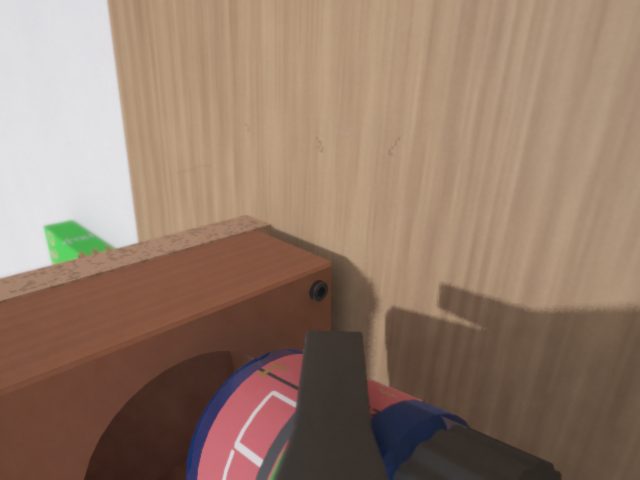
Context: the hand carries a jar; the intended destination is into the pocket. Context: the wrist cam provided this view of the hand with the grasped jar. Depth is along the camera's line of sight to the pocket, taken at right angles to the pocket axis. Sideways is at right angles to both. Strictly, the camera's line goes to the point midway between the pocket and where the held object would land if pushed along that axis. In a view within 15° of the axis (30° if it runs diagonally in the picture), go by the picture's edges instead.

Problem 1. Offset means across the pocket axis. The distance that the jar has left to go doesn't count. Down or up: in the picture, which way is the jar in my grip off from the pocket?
up
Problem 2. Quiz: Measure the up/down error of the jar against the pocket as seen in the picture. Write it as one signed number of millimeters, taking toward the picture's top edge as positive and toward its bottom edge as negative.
+11 mm
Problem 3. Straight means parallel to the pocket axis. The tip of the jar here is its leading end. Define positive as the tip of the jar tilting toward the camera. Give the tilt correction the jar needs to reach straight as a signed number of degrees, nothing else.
9
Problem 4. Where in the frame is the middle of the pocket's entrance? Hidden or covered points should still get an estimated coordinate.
(194, 448)
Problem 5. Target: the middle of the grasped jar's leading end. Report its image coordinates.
(265, 435)
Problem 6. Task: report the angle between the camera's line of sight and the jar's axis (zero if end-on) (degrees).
45
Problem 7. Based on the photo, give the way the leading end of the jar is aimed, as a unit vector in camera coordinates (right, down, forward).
[-0.68, -0.11, 0.73]
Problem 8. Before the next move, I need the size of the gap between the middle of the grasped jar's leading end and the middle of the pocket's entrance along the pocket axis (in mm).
12
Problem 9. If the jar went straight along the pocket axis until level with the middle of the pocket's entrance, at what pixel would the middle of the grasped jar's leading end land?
(231, 404)
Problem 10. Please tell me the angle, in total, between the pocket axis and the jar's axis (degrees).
10
